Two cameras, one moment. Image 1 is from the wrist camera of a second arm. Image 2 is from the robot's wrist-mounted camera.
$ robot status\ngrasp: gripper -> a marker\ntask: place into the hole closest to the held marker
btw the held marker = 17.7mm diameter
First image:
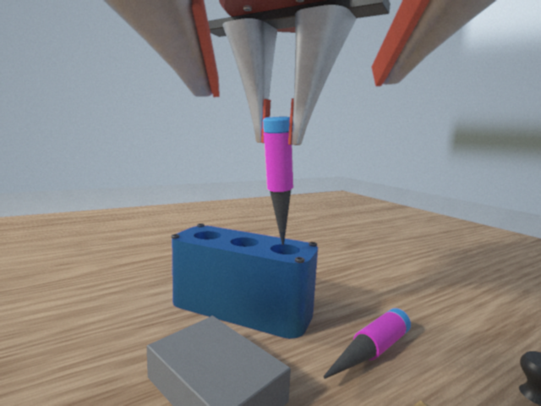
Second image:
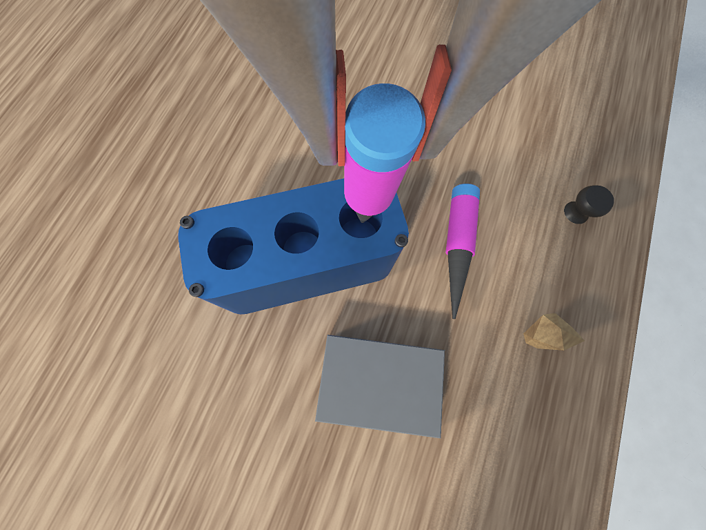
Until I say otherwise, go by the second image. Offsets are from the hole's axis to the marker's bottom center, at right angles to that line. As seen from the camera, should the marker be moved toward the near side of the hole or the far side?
far
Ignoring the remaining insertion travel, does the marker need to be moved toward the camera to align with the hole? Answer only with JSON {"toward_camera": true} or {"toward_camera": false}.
{"toward_camera": false}
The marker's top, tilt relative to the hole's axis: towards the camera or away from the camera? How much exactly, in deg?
9 degrees towards
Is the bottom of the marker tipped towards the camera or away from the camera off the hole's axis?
away
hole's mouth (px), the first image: [285, 249]
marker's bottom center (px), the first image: [283, 244]
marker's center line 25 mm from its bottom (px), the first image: [281, 211]
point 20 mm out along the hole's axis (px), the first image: [286, 222]
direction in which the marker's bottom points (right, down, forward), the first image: [0.06, 0.95, 0.32]
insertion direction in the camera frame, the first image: [-0.04, 0.98, 0.20]
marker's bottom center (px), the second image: [362, 221]
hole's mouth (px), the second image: [360, 217]
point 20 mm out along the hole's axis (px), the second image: [363, 198]
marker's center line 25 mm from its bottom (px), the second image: [366, 205]
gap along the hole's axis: 0.48 cm
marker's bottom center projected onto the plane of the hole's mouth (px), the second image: [361, 225]
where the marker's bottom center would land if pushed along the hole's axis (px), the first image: [282, 250]
